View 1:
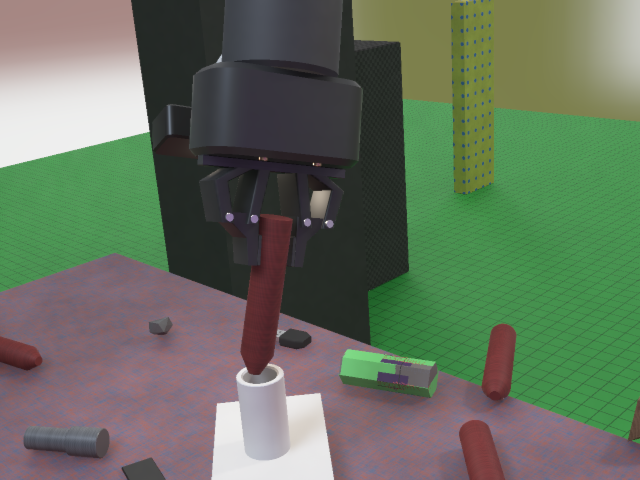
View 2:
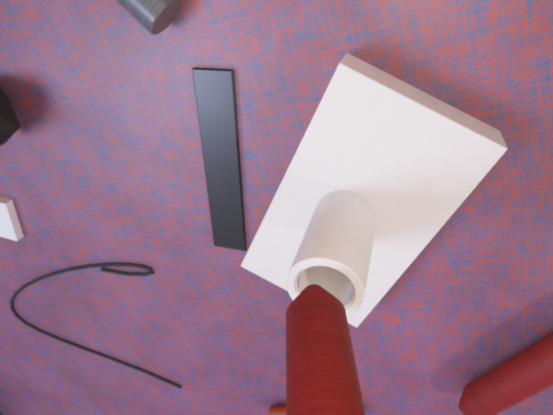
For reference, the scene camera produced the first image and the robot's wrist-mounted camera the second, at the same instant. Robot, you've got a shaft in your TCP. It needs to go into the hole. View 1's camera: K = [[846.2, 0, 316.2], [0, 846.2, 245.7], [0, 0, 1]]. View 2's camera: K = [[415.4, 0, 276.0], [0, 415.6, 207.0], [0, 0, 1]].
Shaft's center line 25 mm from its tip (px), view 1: (259, 332)
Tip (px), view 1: (254, 372)
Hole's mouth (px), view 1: (259, 374)
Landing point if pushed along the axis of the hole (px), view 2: (314, 288)
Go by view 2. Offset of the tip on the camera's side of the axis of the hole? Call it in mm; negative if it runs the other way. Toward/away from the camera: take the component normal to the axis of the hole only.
-0.6
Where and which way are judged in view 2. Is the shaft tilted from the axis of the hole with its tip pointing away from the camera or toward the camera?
Away
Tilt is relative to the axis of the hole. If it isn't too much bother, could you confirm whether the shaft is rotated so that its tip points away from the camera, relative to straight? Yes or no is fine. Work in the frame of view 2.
Yes
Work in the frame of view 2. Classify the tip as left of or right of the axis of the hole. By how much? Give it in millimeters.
3.3 mm left
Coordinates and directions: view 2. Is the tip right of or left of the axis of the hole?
Left
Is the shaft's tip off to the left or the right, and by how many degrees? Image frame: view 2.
The left, 15°
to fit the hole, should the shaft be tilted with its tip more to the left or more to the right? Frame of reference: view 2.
right
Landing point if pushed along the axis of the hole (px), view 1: (254, 376)
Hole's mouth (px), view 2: (324, 290)
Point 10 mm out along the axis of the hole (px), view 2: (318, 309)
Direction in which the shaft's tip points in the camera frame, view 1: [-0.14, 0.98, 0.17]
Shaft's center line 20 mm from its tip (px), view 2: (317, 333)
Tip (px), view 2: (313, 292)
